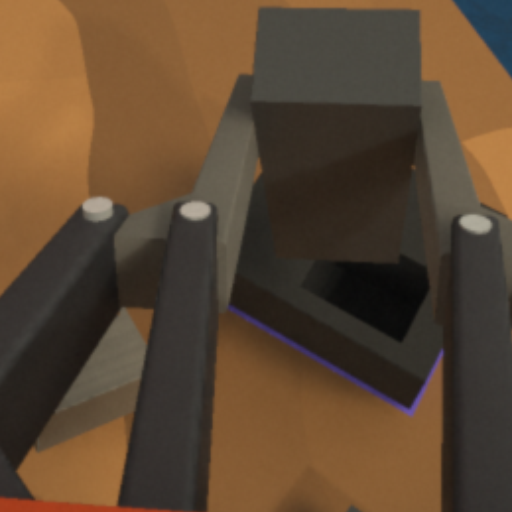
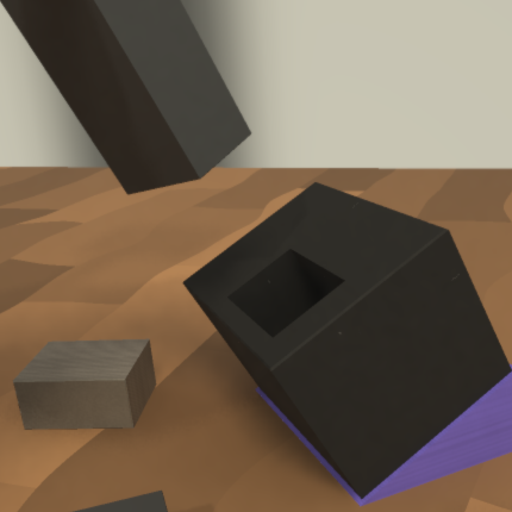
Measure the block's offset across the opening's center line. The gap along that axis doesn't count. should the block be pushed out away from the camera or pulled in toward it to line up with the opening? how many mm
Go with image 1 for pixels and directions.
pulled in toward the camera, 2.8 mm
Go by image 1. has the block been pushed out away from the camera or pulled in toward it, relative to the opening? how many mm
pushed out away from the camera, 2.8 mm
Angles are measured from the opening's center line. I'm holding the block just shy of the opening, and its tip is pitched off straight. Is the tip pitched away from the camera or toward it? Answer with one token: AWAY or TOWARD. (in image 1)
TOWARD
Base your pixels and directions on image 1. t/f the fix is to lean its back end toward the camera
true
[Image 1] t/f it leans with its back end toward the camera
false
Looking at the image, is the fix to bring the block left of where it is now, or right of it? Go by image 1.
The fix is to bring it right.
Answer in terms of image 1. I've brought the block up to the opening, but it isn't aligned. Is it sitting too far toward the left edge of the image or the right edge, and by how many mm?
The left edge, 10.2 mm
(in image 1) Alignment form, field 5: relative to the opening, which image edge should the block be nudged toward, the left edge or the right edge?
Right edge
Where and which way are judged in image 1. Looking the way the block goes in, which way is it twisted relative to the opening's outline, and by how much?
Counterclockwise, 27°
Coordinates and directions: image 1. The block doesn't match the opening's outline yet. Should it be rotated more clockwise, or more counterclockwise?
It should be rotated more clockwise.
